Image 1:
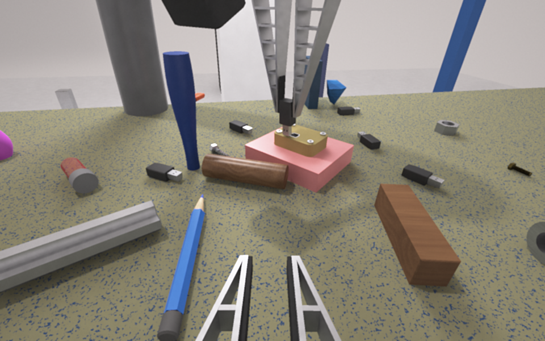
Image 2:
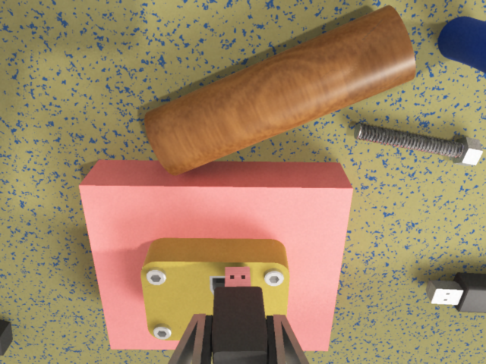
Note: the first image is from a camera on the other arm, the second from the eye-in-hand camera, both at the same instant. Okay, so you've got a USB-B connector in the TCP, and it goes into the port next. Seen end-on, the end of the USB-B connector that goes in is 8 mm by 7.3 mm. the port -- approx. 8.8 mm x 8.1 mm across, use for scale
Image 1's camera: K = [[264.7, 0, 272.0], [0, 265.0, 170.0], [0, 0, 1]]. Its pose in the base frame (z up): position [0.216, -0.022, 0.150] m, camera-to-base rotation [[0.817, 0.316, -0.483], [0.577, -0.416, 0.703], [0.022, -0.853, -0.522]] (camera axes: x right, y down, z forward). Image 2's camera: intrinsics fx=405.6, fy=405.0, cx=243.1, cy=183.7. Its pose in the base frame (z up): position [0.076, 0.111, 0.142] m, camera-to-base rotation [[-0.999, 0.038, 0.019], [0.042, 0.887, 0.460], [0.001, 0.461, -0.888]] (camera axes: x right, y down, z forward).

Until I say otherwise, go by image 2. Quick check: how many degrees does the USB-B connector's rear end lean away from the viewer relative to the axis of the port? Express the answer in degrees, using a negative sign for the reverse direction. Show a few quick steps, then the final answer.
If it were straight, the USB-B connector would be seen about 40° from end-on
It's seen about 37° from end-on
Its rear end leans 40 - 37 = 3° toward the viewer, so its tip points away from the viewer
So: -3

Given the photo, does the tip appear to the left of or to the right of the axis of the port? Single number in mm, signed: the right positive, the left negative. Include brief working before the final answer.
Tip at (237, 275), port at (225, 287)
Gap along the axis ≈ 1.8 mm
Pushed straight in, it lands at (237, 271)
Its miss has a component of 11.5 px to the right
Scale that way ≈ 2.94 px/mm
Offset = 11.5 / 2.94 = 3.9 mm
So: 3.9

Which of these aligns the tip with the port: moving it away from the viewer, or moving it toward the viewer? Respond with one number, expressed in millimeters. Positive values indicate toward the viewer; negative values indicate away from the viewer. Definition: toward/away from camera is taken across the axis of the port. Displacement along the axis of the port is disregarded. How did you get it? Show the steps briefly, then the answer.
Image 2: tip at (237, 275), port at (225, 287)
Image 1: tip at (287, 134), port at (294, 135)
Let g be the gap along the axis, d the offset away from image 2's camera, and s the offset to the right in image 2
s ≈ 3.9 mm
In image 2 it looks -4.0 mm out along the axis: 0.67 g + 0.75 d - 0.02 s = -4.0
In image 1 it looks 0.3 mm out along the axis: 0.92 g + 0.33 d + 0.23 s = 0.3
Solving: g = 1.8 mm, d = -6.8 mm
So: -6.8

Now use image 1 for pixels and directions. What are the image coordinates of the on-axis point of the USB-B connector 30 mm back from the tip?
(287, 106)

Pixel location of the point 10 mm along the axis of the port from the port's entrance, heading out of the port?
(295, 126)

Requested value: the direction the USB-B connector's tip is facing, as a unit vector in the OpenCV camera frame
[0.04, 0.84, 0.54]

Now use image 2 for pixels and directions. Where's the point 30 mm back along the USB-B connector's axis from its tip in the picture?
(239, 345)

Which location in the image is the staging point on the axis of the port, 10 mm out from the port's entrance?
(223, 308)

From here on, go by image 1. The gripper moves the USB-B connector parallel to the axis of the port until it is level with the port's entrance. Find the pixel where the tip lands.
(287, 135)

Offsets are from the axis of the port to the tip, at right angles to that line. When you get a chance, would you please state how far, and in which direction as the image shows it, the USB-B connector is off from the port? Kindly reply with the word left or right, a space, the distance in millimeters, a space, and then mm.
left 7.2 mm

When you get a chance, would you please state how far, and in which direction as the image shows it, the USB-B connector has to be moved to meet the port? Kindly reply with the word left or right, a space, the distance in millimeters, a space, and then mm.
right 7.2 mm
